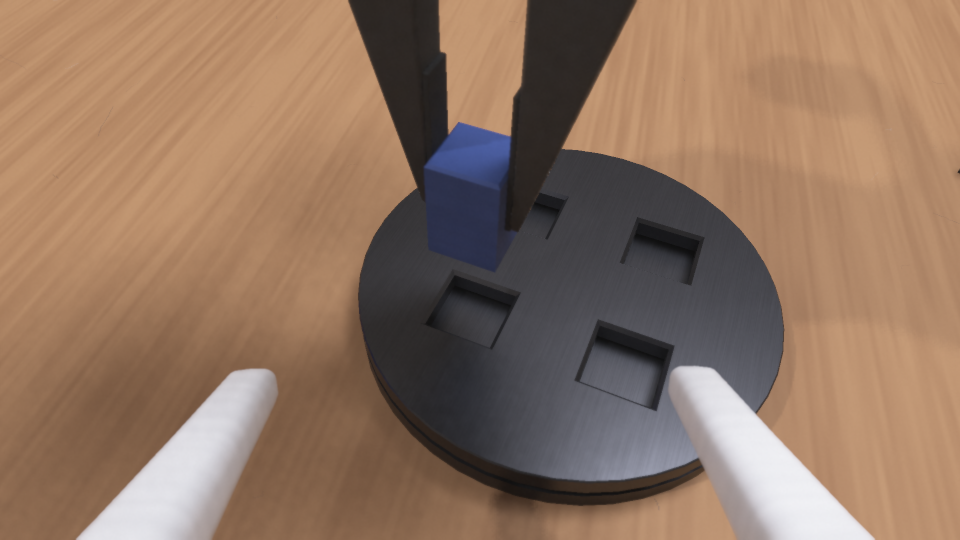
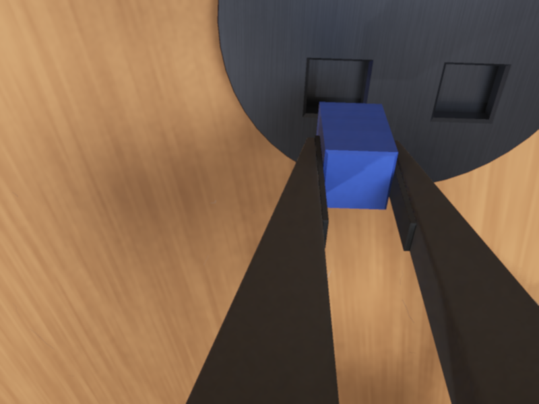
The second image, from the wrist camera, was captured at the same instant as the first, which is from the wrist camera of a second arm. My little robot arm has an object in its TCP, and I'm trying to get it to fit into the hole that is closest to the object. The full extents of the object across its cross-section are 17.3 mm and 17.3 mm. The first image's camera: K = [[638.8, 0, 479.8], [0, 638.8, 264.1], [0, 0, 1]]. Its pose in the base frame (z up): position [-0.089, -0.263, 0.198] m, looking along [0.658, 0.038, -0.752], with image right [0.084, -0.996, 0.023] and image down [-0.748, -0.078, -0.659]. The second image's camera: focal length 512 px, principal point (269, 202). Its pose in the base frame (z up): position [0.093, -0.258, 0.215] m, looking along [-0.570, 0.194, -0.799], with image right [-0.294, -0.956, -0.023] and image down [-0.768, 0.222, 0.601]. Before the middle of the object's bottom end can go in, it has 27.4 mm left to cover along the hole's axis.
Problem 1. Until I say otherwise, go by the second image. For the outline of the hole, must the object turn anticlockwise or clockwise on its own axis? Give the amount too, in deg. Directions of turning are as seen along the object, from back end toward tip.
0 deg
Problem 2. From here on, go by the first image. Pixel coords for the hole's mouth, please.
(471, 307)
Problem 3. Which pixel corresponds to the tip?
(475, 239)
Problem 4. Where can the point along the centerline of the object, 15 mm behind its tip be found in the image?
(477, 193)
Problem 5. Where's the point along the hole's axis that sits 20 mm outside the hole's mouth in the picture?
(472, 259)
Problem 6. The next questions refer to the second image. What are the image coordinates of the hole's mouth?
(336, 89)
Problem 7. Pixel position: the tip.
(346, 129)
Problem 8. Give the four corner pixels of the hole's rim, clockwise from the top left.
(309, 60), (369, 62), (361, 116), (305, 114)
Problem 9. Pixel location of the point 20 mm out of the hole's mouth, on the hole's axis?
(342, 118)
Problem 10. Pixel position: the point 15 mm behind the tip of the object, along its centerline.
(352, 156)
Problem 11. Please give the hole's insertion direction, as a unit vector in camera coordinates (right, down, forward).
[0.02, -0.60, 0.80]
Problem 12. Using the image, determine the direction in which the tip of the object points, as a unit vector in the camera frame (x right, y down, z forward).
[0.02, -0.60, 0.80]
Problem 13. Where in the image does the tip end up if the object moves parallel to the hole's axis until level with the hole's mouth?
(338, 88)
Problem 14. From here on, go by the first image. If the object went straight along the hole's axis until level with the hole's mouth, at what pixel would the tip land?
(474, 307)
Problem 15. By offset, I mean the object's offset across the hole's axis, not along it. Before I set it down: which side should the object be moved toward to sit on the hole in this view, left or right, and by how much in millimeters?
Left, 0.7 millimeters
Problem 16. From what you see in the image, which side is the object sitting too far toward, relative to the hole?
The right
